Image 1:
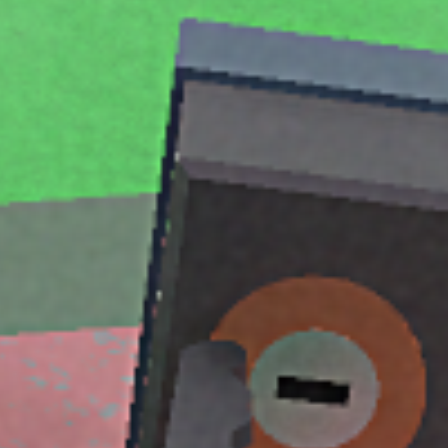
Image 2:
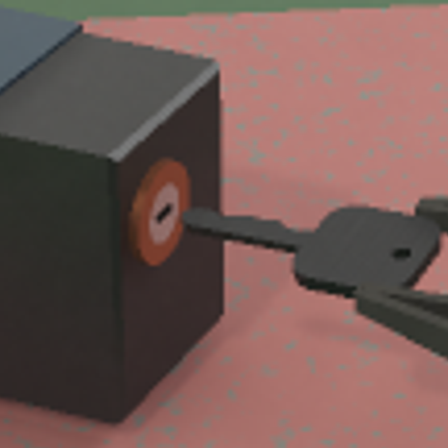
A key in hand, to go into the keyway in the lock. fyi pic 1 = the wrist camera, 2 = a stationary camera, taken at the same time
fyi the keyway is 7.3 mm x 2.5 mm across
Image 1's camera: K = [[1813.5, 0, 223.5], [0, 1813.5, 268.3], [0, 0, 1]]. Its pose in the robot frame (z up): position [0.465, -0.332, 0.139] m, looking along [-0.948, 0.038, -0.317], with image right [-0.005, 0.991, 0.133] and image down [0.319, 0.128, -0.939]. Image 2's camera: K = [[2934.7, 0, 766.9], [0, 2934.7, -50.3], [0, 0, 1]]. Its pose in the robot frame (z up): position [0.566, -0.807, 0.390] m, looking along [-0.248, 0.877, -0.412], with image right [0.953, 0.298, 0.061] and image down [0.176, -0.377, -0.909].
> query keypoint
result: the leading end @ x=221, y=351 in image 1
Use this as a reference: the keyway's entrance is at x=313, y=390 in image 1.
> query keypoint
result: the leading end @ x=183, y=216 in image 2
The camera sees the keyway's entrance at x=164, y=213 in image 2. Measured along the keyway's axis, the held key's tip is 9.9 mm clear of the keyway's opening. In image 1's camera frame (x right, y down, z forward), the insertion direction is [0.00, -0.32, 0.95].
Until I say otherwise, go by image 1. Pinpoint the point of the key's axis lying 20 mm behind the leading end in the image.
x=213, y=427
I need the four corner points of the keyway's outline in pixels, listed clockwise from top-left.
x=279, y=374, x=351, y=384, x=347, y=406, x=275, y=397
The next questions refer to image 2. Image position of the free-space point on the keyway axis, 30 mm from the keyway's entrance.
x=292, y=241
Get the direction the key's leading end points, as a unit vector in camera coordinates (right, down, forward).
[-0.94, -0.15, 0.30]
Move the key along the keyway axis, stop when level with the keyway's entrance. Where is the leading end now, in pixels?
x=140, y=207
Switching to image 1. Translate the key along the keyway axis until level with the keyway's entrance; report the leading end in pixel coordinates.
x=222, y=314
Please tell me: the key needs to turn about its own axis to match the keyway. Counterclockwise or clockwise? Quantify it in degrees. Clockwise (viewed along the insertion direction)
clockwise, 7°
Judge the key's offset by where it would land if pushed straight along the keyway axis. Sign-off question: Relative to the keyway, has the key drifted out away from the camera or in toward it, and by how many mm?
In toward the camera, 8.6 mm
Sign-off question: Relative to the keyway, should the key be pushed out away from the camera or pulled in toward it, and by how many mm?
Out away from the camera, 8.6 mm
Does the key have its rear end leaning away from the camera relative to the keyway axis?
no
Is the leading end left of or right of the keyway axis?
left
